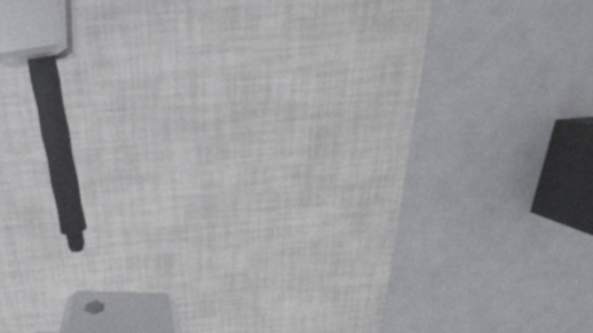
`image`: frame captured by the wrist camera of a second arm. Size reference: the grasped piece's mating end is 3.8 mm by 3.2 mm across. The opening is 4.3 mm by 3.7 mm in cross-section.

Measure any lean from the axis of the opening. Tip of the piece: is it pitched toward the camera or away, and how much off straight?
Toward, 7°
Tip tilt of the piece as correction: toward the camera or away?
As correction, the tip should be tilted 7° away from the camera.
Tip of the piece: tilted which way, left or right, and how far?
9° to the right
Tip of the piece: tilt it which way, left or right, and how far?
9° to the left
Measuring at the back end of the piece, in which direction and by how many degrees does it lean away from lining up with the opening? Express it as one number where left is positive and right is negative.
+9°
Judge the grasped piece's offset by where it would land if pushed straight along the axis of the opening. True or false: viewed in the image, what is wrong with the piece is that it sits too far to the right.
False
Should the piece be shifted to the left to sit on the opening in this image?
No
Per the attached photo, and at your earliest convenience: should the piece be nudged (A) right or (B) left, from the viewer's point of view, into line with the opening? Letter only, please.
A
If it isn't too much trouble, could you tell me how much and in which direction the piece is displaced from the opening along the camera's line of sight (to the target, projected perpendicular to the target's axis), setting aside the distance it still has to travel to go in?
9.4 mm away from the camera
